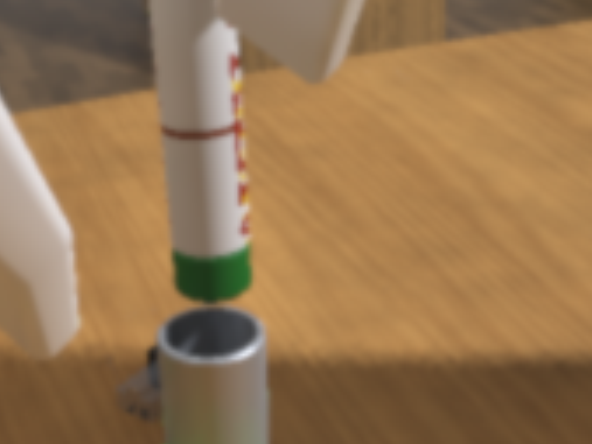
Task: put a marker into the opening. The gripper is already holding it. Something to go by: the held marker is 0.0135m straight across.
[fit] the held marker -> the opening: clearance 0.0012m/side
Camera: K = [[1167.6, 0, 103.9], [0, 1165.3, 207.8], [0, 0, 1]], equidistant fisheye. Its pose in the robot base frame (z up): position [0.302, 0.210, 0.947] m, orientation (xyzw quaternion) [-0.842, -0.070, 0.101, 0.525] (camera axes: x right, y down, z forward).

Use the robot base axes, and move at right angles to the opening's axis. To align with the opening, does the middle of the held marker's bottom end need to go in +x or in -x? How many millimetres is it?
1 mm +x
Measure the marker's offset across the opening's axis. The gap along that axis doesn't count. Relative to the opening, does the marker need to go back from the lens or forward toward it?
Forward toward the lens, 8 mm.
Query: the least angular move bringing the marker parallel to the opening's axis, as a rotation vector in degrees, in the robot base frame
[3, 1, 0]
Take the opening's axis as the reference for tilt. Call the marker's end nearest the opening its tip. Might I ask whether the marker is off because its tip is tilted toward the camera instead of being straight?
Yes
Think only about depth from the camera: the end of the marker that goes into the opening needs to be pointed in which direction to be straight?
Away from the camera
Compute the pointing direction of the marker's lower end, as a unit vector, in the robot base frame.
[0.02, -0.05, -1.00]
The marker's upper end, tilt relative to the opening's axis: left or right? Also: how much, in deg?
0°
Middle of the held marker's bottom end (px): (213,288)
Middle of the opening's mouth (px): (210,332)
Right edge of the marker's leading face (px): (246,286)
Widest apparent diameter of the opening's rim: 93 px
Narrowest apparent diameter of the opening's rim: 49 px
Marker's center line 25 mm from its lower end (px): (203,152)
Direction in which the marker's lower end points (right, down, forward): [0.10, 0.92, 0.38]
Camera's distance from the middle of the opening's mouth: 19.7 cm
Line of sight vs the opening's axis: 58°
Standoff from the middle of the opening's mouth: 4 mm
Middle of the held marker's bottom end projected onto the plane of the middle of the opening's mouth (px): (214,306)
